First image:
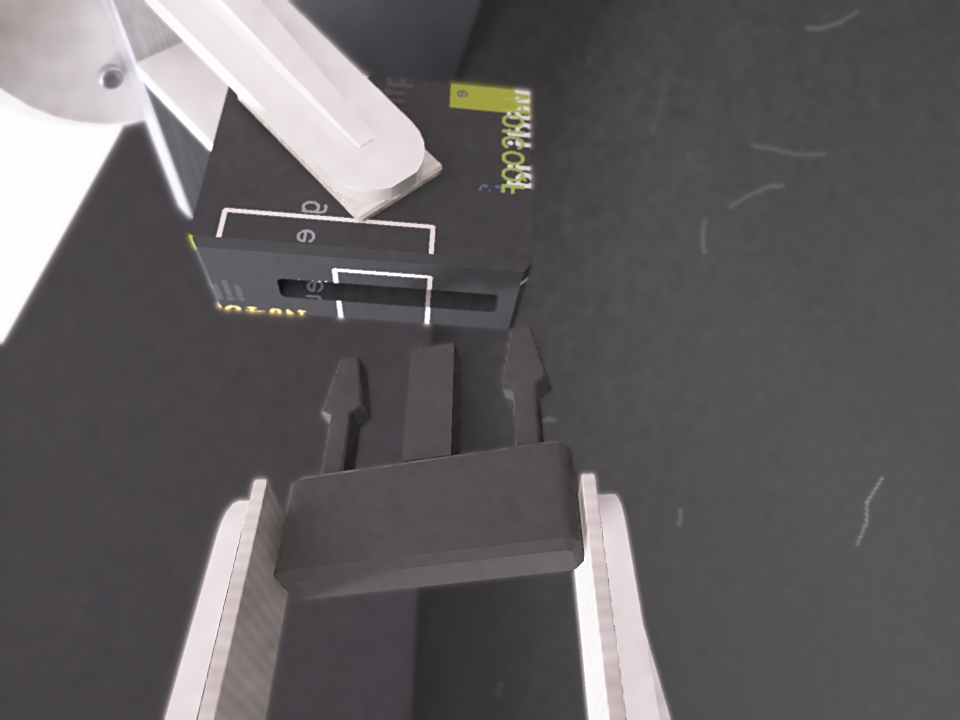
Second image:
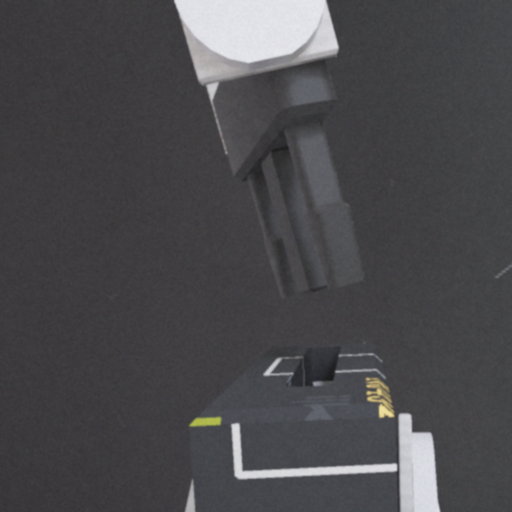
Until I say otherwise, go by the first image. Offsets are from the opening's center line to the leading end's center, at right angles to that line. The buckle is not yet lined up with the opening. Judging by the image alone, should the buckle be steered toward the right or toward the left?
Toward the left
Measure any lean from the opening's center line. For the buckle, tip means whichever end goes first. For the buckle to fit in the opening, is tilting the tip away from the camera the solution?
No
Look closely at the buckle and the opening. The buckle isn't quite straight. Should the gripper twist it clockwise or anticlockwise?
clockwise
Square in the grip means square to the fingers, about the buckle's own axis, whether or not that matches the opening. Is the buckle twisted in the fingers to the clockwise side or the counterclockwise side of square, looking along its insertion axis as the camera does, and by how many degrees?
the counterclockwise side, 13 degrees
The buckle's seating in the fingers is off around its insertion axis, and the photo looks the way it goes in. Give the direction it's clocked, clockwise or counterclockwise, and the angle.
counterclockwise, 13°
